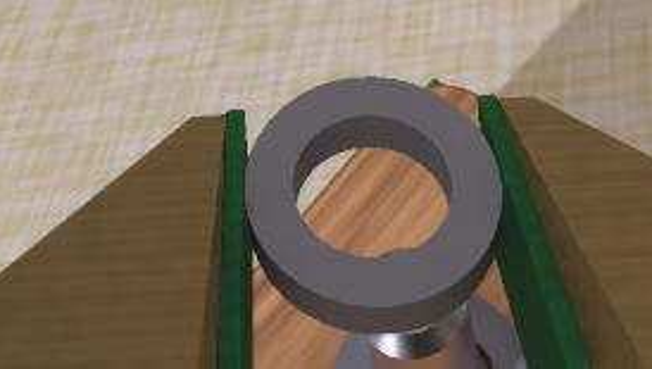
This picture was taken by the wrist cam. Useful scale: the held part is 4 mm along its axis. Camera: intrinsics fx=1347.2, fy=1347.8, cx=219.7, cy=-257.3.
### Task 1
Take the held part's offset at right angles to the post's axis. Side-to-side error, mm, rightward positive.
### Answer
-0.9 mm
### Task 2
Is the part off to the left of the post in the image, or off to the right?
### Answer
It's off to the left.
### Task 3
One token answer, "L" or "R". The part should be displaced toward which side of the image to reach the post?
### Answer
R
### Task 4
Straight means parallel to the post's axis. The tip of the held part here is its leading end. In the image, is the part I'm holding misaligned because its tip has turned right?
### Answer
No
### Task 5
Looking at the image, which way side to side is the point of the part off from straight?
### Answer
Left
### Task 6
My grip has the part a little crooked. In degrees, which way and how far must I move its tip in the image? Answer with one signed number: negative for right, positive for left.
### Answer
-8°
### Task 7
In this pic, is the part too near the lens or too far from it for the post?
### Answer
Too far
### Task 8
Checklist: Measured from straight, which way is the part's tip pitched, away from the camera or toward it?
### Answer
The tip is pitched 3° toward the camera.
